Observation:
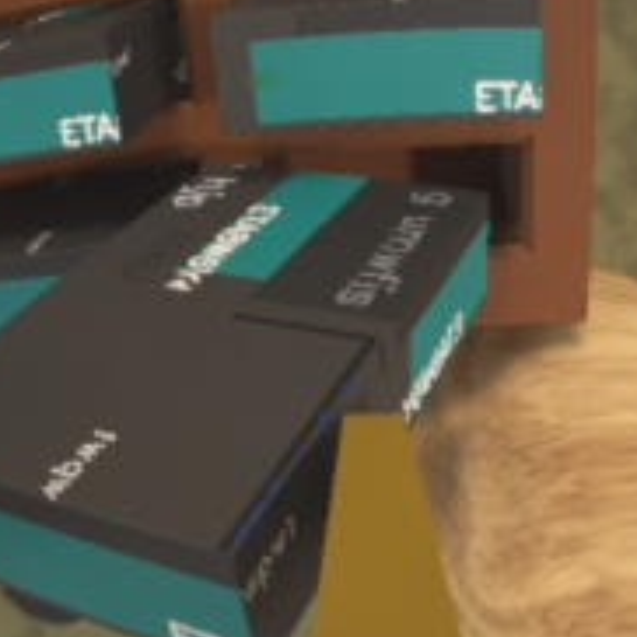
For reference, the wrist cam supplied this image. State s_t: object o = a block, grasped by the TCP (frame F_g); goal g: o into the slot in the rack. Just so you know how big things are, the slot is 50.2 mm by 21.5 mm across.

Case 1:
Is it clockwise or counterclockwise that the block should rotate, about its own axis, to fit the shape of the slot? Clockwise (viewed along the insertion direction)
Counterclockwise

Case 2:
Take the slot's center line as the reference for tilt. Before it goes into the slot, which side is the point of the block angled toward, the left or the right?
It's angled toward the right.

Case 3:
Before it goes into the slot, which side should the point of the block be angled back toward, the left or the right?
It should be angled back toward the left.

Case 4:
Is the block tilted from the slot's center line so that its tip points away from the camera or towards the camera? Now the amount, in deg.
Towards, 7°

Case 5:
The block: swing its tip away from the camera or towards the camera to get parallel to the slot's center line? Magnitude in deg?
Away, 7°

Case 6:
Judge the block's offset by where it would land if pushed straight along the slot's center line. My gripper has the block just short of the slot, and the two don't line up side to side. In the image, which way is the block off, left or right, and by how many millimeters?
Left, 8 mm

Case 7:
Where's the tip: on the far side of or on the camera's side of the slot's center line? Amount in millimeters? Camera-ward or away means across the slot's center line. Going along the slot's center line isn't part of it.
Camera's side, 5 mm

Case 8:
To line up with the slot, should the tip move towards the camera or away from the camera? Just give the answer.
Away
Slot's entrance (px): [394, 202]
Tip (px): [345, 227]
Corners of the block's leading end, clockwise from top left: [213, 163], [488, 192], [485, 298], [226, 259]
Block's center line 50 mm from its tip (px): [179, 405]
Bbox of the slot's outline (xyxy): [259, 145, 523, 260]
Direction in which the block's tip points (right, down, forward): [0.36, -0.60, 0.71]
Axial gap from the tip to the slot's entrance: 30 mm
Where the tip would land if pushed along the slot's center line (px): [355, 172]
